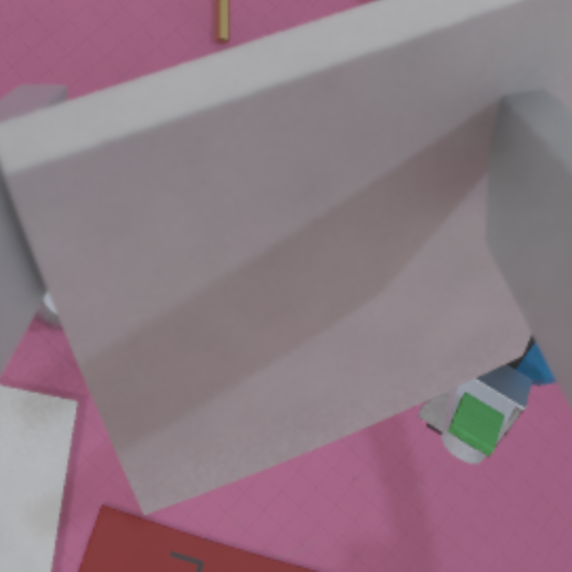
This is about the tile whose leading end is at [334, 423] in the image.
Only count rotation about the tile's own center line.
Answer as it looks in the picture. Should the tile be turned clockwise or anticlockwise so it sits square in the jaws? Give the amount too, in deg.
23.9 degrees clockwise
